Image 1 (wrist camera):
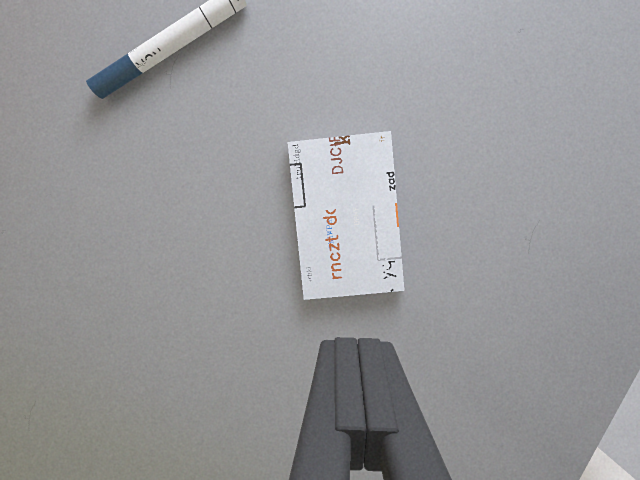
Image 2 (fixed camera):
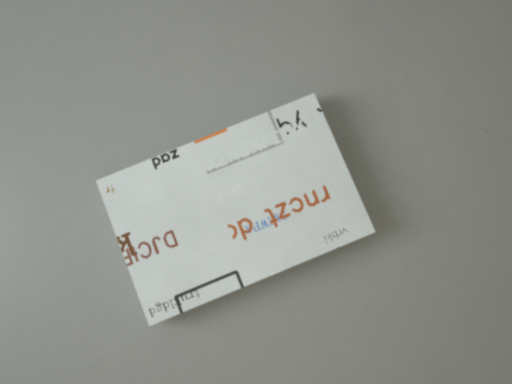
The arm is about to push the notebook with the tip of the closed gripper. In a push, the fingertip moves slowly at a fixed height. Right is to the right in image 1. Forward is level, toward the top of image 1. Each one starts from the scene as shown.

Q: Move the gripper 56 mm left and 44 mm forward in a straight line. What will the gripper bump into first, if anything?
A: Nothing

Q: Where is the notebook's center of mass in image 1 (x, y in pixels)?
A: (346, 217)

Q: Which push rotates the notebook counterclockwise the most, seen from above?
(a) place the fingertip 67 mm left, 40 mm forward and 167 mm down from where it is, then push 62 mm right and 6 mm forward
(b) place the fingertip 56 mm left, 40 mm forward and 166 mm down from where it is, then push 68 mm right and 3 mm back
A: (b)

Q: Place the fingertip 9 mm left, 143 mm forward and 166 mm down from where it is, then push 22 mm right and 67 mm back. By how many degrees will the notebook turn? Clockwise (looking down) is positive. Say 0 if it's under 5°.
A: 10

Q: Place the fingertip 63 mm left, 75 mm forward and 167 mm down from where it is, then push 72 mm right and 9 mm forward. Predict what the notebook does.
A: It slides, and turns clockwise by about 35° (seen from above).

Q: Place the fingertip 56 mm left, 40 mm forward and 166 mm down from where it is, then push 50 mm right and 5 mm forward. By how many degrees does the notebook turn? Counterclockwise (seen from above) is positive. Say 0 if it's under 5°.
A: 0

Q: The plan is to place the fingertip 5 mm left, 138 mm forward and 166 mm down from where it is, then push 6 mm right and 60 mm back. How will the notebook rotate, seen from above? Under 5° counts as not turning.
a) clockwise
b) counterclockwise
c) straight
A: c

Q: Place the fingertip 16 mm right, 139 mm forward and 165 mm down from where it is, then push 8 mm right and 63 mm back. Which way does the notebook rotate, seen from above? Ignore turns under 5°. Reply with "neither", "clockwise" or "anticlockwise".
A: clockwise

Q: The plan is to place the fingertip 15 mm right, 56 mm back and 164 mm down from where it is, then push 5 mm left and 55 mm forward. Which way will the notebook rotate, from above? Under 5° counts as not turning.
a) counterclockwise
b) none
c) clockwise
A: b

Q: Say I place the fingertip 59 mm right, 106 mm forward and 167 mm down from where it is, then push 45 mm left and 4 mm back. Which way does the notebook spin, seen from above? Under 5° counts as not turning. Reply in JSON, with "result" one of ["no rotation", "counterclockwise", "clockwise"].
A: {"result": "counterclockwise"}

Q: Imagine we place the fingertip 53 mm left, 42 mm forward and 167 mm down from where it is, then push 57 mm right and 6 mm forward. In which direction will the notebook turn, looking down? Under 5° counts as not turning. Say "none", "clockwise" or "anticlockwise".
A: none
